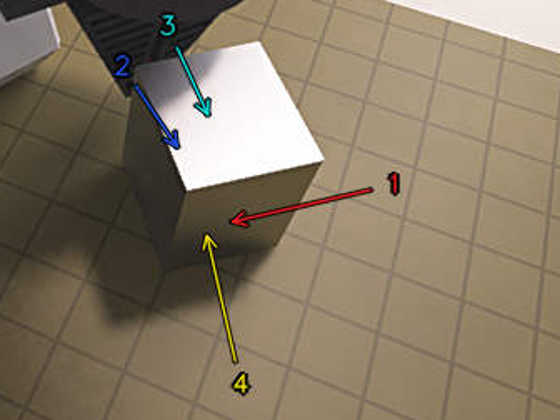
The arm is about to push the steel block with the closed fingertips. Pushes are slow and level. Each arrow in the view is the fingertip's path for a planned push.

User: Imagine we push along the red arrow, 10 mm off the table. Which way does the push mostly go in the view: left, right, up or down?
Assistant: left

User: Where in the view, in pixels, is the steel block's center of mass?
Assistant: (209, 160)

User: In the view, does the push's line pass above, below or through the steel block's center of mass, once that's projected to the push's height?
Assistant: Below it

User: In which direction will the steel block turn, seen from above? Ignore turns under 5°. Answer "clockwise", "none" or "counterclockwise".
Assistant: clockwise
